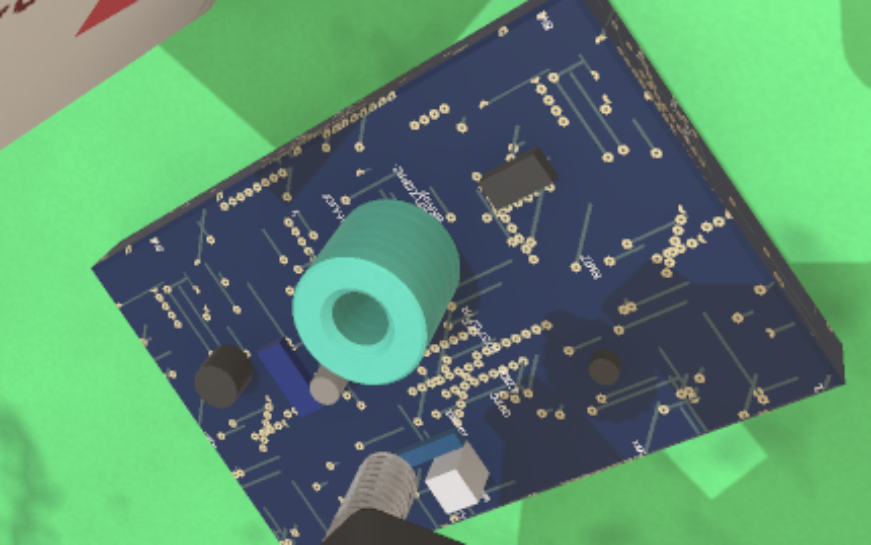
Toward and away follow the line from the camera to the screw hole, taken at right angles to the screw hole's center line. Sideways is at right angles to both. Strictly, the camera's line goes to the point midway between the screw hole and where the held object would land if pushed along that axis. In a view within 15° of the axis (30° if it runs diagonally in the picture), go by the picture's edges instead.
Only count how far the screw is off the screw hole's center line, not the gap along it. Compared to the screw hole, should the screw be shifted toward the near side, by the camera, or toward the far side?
Toward the far side, 9.4 mm.
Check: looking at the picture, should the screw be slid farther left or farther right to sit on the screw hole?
Farther left
